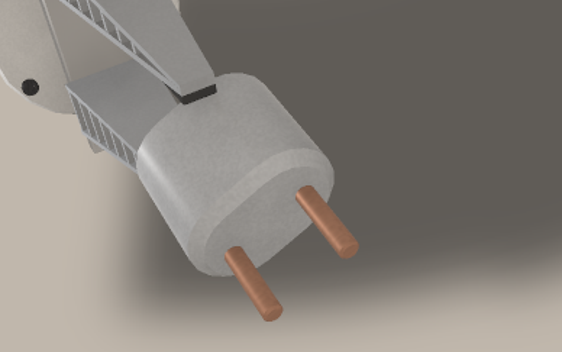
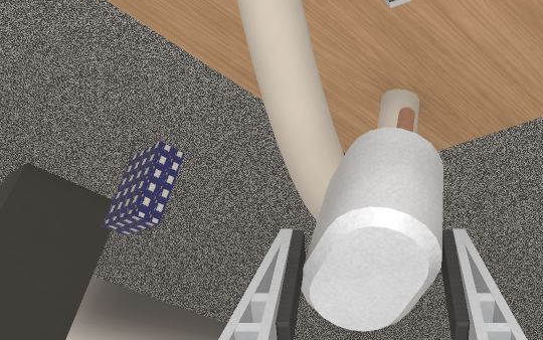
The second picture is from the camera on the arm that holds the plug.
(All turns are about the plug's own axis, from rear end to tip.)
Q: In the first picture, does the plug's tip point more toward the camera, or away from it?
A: Toward
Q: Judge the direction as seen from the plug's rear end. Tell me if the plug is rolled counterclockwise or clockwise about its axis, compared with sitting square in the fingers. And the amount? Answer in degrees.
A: Clockwise, 27°
